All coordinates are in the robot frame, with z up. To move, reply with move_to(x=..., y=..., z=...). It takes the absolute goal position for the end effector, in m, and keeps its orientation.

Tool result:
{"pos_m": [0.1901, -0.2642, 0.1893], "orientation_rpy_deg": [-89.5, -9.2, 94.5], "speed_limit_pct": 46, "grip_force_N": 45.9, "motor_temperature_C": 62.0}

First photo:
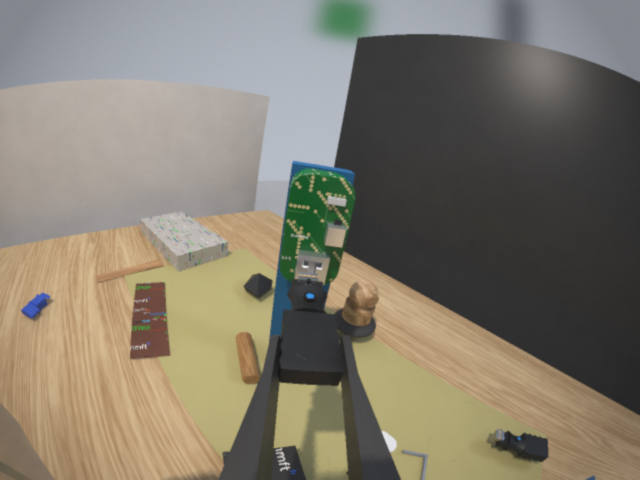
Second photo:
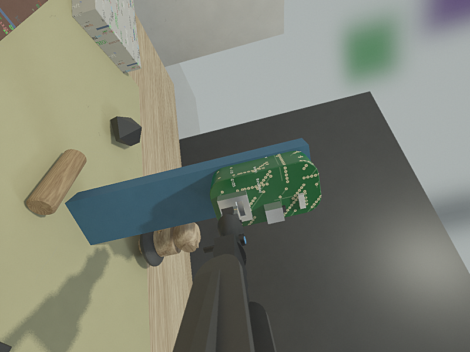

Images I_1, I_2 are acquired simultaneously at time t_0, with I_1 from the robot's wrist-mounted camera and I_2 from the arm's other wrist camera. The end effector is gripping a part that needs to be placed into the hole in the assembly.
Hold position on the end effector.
move_to(x=0.1901, y=-0.2642, z=0.1893)
